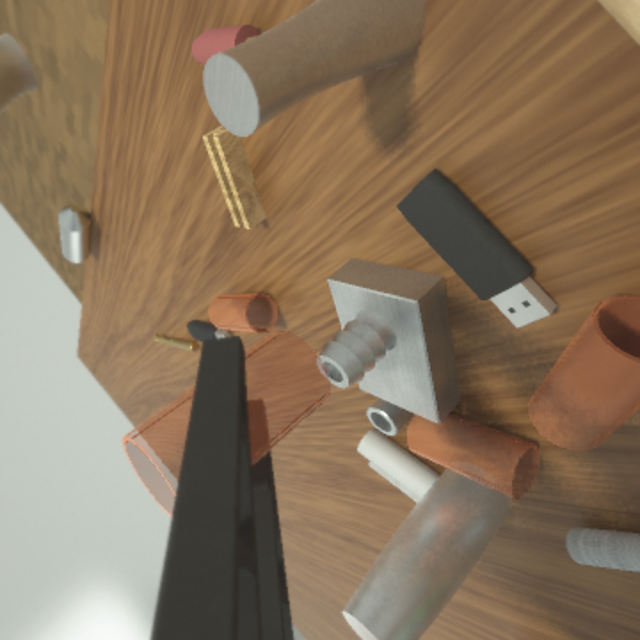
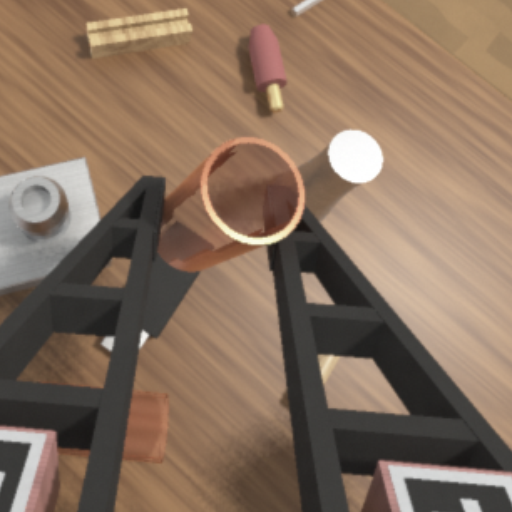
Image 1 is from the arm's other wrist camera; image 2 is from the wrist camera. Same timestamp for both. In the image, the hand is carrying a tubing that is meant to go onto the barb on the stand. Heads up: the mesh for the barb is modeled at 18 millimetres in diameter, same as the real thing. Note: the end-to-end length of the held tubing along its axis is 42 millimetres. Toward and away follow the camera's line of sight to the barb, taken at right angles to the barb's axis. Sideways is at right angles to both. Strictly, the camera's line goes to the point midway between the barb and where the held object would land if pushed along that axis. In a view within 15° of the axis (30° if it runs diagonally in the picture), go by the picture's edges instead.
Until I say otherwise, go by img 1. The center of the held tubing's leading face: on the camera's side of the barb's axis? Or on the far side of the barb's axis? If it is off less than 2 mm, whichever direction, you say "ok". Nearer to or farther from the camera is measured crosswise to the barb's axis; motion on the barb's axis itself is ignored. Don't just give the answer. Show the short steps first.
Img 1: leading end at (297, 367), barb at (332, 372)
Img 2: leading end at (190, 230), barb at (35, 199)
Let g be the gap along the axis, d the offset away from img 1's camera, and s the offset downward in img 1
s ≈ -7.5 mm
In img 1 it looks 5.1 mm out along the axis: 0.89 g + 0.45 d + 0.01 s = 5.1
In img 2 it looks -24.1 mm out along the axis: 0.27 g + 0.8 d - 0.53 s = -24.1
Solving: g = 28.4 mm, d = -44.7 mm
So: camera's side
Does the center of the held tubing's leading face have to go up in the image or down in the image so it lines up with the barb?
down
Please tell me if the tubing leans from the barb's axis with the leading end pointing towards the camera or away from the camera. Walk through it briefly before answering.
If it were straight, the tubing would be seen about 66° from end-on
It's seen about 58° from end-on
Its rear end leans 66 - 58 = 8° towards the camera, so its leading end points away from the camera
So: away
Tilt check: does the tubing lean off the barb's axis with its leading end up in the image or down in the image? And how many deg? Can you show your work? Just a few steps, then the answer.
Leading end at (297, 367)
30 mm back along its center line: (201, 442)
If it were straight, that would be at (204, 453)
The difference has a component of 9.5 px up in the image
At about 4.76 px/mm, that's 9.5 / 4.76 = 2.0 mm
Its rear end leans asin(2.0 / 30) = 4° that way, so its leading end points down in the image
So: down, 4°
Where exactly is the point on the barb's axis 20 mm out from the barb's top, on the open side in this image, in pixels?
(293, 410)
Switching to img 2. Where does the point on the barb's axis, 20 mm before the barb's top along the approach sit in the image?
(26, 181)
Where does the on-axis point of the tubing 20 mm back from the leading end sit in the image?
(215, 214)
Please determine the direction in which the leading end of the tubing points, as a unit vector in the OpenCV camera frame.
[-0.25, 0.28, 0.92]
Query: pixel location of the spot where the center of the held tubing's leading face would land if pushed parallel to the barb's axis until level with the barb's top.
(177, 249)
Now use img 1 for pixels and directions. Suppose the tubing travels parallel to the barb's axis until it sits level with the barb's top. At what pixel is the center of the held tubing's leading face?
(370, 300)
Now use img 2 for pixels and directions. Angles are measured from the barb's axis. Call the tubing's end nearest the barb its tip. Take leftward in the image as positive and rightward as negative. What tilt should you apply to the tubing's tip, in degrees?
-9°
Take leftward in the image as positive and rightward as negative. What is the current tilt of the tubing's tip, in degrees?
9°
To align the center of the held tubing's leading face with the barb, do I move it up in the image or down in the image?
up
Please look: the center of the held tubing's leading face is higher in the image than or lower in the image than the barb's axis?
lower
